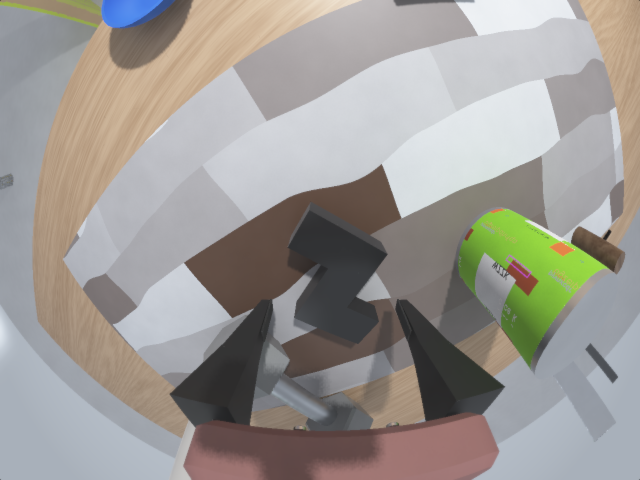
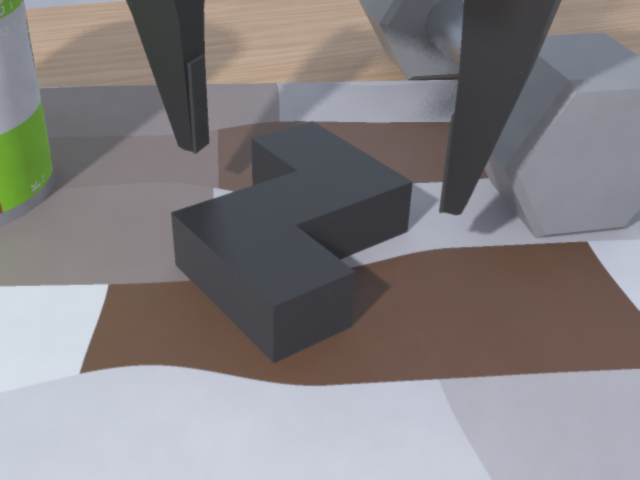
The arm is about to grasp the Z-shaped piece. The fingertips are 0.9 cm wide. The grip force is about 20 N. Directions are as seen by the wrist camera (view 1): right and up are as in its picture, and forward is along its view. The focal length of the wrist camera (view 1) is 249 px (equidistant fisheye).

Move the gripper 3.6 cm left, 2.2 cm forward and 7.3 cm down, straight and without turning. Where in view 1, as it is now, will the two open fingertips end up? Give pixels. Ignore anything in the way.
(241, 373) and (341, 378)

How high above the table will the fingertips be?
3.1 cm

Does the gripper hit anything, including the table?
Yes.

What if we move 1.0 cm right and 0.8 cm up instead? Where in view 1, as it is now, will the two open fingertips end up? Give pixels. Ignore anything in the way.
(286, 293) and (409, 292)

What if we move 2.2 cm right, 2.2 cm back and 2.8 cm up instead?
(300, 269) and (439, 268)
